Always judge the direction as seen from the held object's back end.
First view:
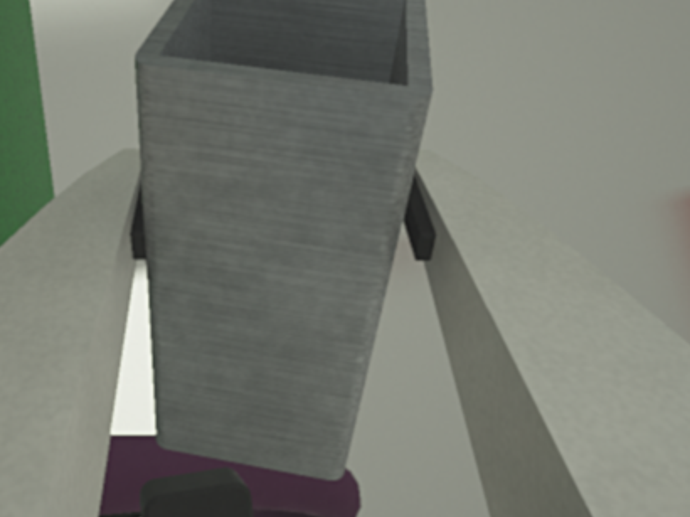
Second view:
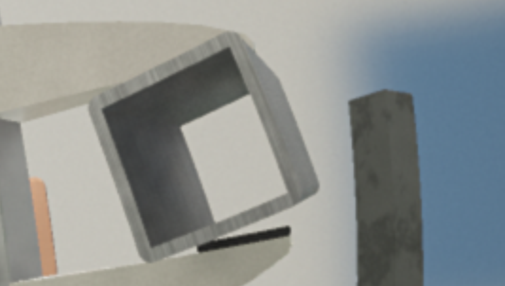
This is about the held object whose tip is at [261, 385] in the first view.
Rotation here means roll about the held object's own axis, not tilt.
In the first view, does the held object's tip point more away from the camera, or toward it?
away
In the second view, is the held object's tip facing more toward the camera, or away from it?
toward
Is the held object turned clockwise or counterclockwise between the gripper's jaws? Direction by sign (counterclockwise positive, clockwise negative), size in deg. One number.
-10.5
